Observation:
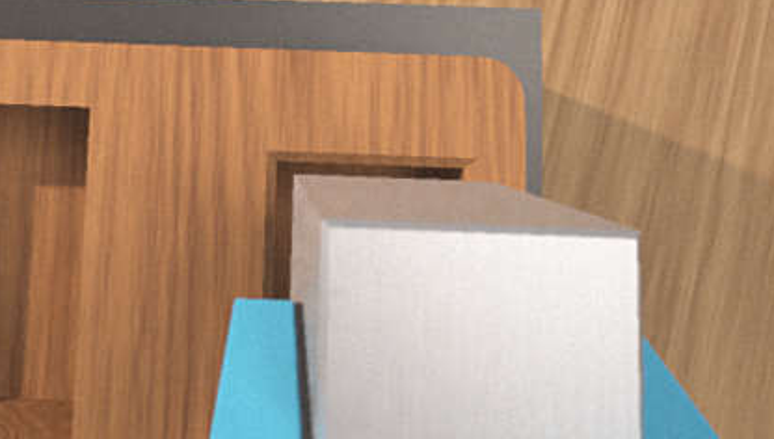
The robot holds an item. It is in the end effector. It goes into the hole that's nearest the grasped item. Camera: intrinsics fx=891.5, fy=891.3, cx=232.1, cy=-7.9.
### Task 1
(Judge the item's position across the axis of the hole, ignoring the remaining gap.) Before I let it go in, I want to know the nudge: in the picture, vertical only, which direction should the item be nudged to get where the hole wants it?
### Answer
Down
